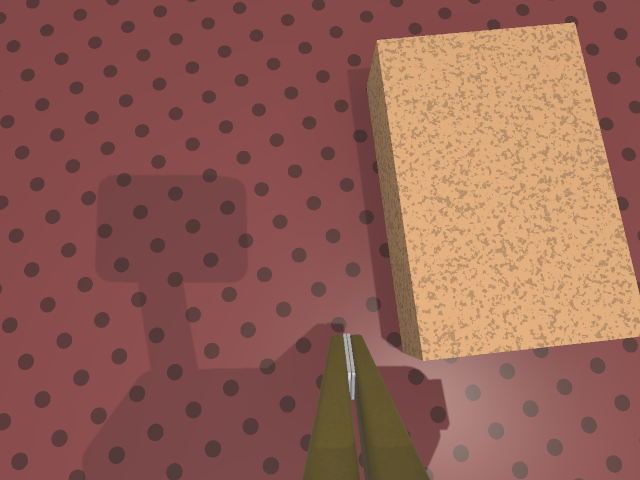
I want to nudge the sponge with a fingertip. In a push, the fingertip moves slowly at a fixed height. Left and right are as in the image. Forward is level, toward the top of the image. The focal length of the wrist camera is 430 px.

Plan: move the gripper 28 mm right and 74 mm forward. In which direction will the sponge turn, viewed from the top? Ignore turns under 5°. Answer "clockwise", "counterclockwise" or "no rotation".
clockwise

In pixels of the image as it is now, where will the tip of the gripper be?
(423, 133)

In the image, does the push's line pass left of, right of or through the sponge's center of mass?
Left of it
